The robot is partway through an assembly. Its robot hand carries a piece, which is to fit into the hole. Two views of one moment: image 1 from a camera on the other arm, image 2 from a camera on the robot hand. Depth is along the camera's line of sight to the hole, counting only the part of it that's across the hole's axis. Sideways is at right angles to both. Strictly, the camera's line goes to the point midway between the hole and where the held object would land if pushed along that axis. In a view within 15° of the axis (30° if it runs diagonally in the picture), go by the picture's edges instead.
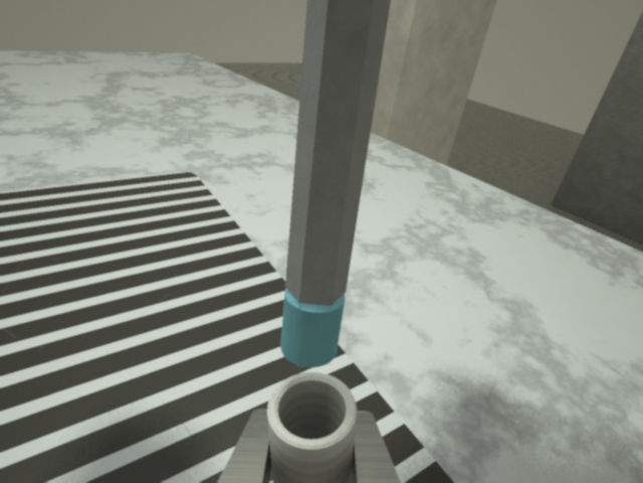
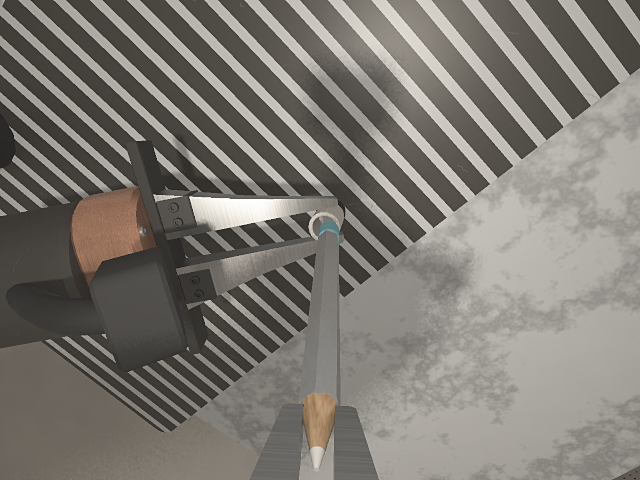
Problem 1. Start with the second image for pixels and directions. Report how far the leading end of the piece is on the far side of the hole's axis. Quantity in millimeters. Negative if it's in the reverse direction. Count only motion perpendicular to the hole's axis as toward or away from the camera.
-2.9
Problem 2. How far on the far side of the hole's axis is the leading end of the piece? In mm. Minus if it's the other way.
-2.9
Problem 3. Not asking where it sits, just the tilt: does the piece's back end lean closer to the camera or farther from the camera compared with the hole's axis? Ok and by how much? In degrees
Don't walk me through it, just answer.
1 degree farther
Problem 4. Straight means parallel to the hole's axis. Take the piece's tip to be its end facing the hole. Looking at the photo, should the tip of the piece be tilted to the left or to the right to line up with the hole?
To the right.
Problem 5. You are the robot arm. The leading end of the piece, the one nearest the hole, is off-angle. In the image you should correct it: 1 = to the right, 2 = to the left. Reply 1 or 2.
1
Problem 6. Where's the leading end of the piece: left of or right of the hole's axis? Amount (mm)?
2.8 mm right
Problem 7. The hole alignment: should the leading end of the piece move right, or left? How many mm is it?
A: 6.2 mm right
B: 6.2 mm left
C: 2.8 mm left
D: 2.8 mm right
C
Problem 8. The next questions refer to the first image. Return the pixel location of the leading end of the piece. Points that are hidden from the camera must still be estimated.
(308,351)
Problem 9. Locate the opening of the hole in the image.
(312,405)
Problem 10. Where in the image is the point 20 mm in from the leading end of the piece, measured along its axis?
(319,251)
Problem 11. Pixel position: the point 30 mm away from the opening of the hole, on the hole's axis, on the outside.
(312,268)
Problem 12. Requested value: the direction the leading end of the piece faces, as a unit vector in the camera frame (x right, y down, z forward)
[-0.10, 0.90, 0.43]
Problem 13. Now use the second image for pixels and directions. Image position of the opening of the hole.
(324,227)
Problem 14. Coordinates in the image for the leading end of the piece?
(329,230)
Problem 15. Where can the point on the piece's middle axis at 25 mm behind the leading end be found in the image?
(327,250)
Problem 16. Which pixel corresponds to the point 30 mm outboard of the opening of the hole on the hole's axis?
(314,246)
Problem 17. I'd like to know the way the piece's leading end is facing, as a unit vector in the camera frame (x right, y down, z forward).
[0.04, -0.36, 0.93]
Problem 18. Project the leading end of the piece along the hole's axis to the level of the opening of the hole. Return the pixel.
(331,225)
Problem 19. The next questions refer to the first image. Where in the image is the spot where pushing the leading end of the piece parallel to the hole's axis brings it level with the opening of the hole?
(308,387)
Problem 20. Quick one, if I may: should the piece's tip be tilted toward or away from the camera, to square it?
Away
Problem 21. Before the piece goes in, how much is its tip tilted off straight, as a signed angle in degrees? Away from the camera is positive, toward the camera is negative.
-5°
